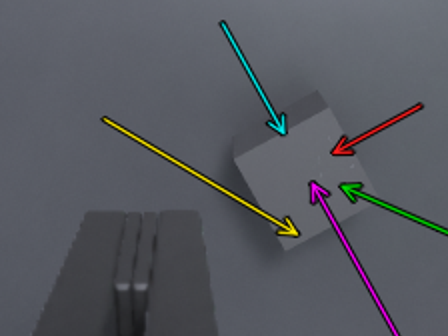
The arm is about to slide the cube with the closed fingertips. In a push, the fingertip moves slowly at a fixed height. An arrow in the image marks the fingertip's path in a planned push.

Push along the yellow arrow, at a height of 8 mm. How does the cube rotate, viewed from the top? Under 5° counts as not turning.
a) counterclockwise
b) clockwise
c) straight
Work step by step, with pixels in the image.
The push goes from (104, 119) to (296, 233).
In the image, it goes mostly right.
The center of mass is at (302, 166). Projected to the push's height, it's at (300, 162).
The push's line passes below the center of mass.
Pushing right, below the center of mass, turns it counterclockwise.
Answer: a
